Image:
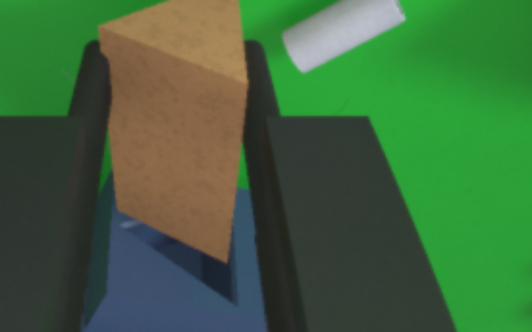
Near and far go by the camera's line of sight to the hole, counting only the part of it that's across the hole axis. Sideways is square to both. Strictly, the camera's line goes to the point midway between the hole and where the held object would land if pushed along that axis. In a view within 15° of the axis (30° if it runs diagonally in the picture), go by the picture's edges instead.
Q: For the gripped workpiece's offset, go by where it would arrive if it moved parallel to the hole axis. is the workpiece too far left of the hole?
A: yes
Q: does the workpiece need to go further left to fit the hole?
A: no
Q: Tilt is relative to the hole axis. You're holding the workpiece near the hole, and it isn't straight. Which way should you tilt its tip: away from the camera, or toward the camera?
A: toward
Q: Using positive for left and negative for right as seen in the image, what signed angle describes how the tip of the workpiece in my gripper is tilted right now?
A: -17.0°
